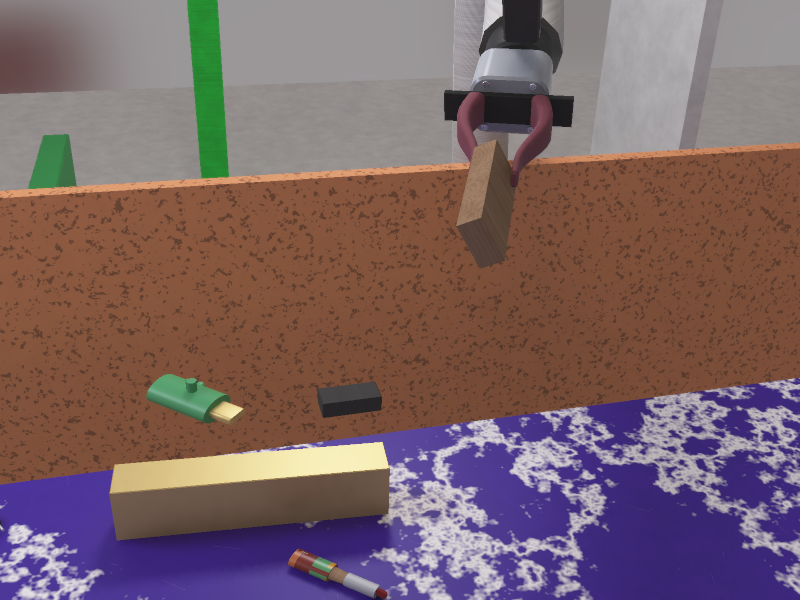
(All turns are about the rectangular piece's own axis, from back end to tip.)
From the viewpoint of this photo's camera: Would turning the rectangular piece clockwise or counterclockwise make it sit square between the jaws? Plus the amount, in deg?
26° clockwise
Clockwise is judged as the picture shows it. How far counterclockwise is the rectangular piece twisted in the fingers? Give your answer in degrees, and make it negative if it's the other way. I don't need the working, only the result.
26
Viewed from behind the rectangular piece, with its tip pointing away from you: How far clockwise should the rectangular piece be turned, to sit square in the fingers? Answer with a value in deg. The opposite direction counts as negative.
-26
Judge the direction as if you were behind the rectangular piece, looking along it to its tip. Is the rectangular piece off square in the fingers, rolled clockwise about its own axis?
Yes
